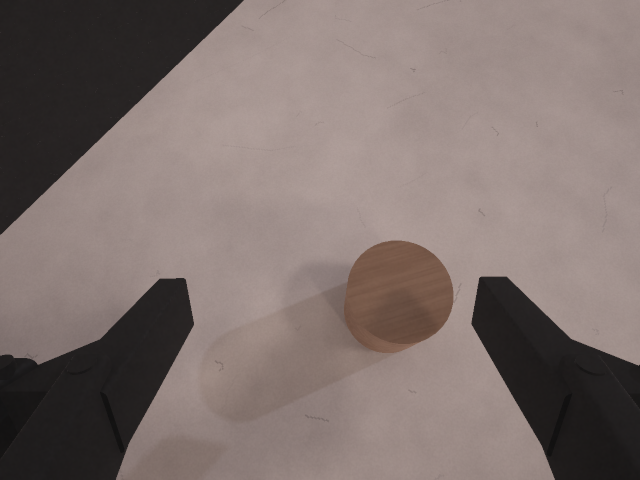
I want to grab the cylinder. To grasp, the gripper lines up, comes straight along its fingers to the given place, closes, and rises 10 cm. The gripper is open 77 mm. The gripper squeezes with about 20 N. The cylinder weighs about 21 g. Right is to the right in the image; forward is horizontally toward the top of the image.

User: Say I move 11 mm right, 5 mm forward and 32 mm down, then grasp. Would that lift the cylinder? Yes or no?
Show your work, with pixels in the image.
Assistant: Open fingertips: [253, 306] and [471, 305]
Their height above the table: 26 mm
Way in: clear.
The fingers overlap it by 17 mm from their tips.
Width at the pads: 34 mm
Once gripped, the pads press on it head-on.
Weight: about 21 g
Center of mass: [391, 301]
The pads can hold that.
Answer: Yes

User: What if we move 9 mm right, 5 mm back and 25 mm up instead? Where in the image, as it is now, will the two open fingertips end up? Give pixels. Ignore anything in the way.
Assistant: [187, 302] and [569, 301]

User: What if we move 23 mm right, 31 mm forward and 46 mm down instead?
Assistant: [293, 250] and [481, 249]
